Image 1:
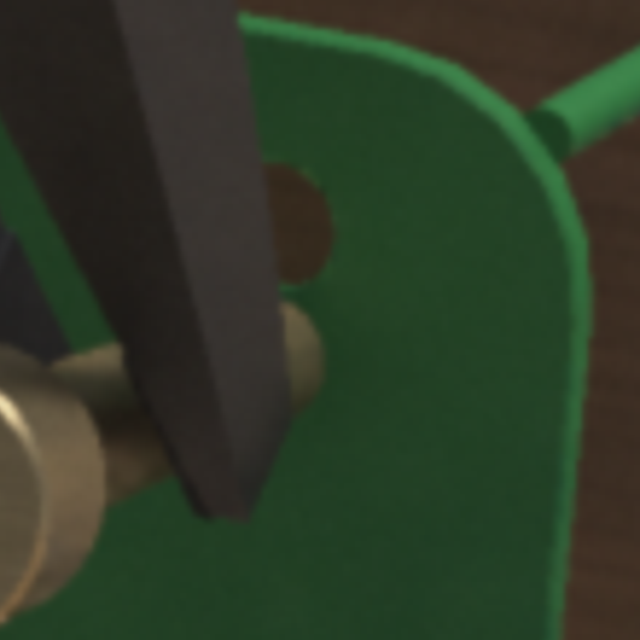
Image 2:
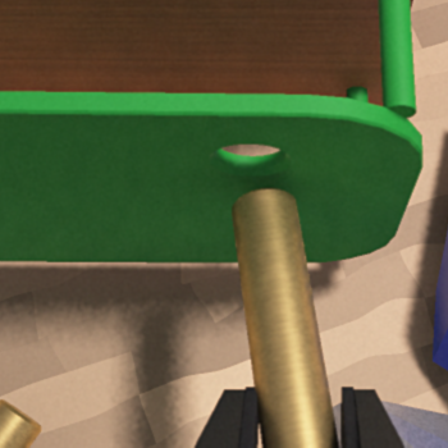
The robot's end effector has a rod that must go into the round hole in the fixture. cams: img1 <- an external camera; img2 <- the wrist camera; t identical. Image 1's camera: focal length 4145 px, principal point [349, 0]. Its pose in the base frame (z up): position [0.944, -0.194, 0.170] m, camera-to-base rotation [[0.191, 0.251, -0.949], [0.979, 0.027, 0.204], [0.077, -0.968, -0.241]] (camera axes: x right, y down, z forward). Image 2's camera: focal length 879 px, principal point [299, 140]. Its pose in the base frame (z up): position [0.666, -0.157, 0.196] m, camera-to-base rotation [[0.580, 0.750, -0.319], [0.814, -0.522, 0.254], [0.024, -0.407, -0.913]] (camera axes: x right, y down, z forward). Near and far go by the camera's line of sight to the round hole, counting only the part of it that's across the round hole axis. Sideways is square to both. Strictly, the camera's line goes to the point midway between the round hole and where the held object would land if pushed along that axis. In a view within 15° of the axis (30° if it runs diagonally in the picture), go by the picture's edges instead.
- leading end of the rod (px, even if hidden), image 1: [262, 361]
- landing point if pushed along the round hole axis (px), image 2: [263, 184]
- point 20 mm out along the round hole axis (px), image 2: [247, 284]
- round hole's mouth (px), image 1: [268, 229]
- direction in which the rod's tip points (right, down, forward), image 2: [-0.15, -0.81, 0.56]
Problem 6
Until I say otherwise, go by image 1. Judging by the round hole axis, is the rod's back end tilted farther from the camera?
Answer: no
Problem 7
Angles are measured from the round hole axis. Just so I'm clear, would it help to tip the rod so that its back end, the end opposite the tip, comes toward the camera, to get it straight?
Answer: No
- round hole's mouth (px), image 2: [250, 161]
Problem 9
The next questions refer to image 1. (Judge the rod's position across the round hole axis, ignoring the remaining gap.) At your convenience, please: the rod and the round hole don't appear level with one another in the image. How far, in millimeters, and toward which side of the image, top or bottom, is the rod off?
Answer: Toward the bottom, 9.2 mm
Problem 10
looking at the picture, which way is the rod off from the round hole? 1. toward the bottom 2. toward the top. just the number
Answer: 1
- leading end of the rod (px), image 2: [263, 203]
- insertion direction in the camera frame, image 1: [0.41, -0.19, 0.89]
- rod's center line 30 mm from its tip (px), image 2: [289, 376]
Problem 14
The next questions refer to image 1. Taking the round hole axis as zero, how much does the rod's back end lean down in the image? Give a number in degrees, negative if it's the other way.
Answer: -3
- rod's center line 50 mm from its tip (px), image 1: [74, 438]
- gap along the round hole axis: 3.5 mm
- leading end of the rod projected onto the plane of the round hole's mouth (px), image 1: [280, 349]
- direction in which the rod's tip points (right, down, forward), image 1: [0.25, -0.03, 0.97]
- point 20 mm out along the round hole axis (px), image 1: [159, 289]
